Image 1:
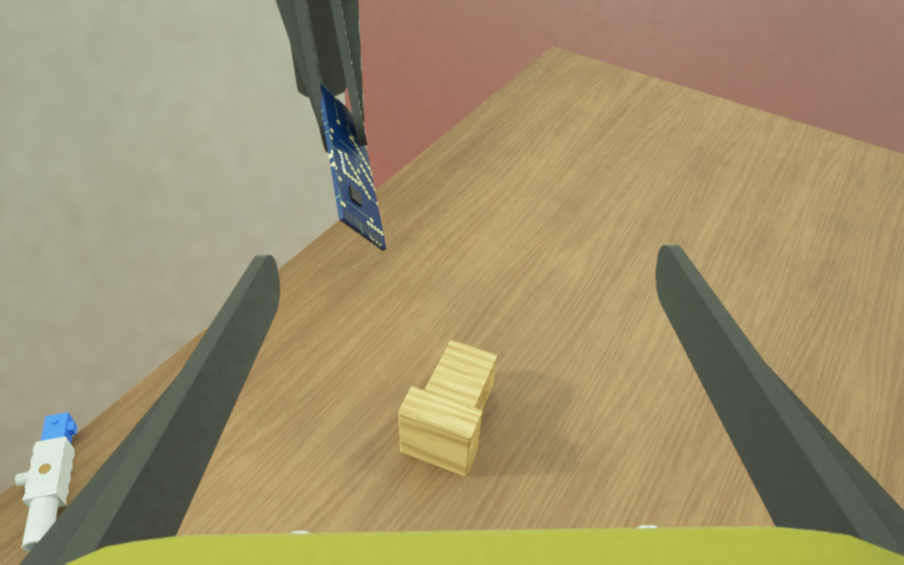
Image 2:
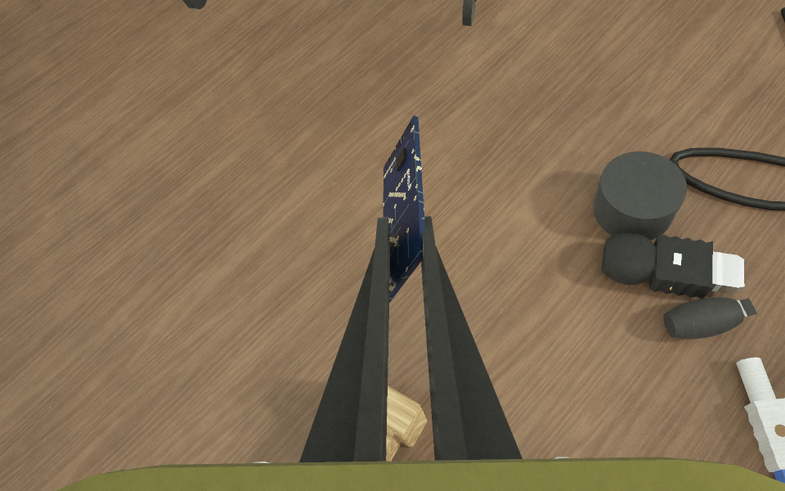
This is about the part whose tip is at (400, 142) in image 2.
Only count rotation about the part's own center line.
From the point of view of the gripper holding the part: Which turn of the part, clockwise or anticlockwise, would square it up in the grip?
anticlockwise
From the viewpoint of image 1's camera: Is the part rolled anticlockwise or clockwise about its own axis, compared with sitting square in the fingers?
anticlockwise
